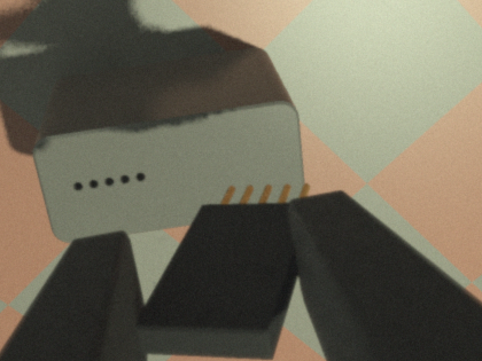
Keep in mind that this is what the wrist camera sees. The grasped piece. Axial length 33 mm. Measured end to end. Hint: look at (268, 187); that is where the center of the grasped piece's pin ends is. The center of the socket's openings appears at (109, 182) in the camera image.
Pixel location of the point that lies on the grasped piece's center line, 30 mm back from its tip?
(209, 323)
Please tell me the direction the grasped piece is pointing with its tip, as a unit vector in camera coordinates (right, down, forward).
[0.29, -0.46, 0.84]
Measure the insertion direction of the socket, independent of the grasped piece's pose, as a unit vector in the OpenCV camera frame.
[-0.05, -0.44, 0.90]
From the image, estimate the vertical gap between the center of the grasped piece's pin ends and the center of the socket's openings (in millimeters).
20.3 mm
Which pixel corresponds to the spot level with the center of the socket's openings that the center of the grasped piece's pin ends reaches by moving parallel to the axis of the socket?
(249, 131)
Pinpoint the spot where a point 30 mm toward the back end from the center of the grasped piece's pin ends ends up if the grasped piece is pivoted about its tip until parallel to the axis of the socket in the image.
(312, 320)
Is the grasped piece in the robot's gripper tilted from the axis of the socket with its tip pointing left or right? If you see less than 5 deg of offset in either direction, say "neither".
right
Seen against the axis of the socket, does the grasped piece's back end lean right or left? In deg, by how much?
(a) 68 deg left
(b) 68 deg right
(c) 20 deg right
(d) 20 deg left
d
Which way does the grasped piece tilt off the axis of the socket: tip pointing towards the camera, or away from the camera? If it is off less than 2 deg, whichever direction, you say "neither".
neither
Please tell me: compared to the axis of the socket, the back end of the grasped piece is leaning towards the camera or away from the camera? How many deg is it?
away, 1 deg
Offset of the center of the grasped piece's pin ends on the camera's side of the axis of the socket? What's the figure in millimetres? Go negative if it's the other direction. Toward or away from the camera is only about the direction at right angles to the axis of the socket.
6.2
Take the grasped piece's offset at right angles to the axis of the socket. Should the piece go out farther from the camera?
Yes
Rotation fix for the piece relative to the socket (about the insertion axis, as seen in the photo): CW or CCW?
CW
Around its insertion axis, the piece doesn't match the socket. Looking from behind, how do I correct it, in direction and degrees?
Clockwise by 2°
